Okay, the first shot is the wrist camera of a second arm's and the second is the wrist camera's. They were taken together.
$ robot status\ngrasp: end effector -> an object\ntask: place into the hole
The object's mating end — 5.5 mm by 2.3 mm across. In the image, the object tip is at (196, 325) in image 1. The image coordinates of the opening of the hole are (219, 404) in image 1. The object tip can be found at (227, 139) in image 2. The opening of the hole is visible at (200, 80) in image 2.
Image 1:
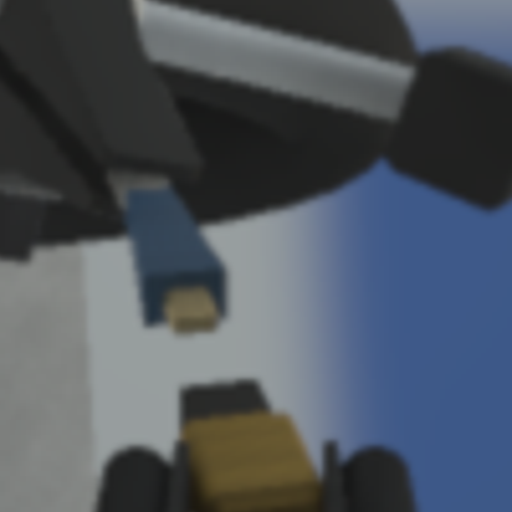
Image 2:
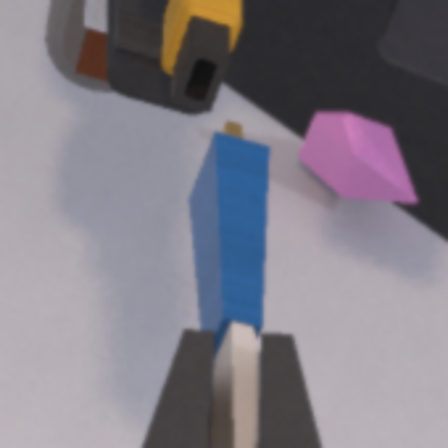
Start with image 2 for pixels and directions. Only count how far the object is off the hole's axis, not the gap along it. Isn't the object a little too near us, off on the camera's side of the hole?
No
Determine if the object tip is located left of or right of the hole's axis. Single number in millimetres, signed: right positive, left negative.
3.5
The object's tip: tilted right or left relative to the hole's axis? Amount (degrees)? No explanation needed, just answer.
0.4° left
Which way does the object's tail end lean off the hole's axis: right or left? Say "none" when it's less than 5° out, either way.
none
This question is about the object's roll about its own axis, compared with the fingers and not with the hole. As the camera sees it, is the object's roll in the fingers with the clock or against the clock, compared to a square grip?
with the clock
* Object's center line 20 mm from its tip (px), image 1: (168, 255)
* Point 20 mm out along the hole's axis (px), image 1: (187, 322)
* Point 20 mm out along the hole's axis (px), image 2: (199, 166)
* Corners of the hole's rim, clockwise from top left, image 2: (197, 57), (218, 63), (204, 102), (182, 96)
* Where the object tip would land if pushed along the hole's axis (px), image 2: (227, 90)
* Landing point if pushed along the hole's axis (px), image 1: (215, 374)
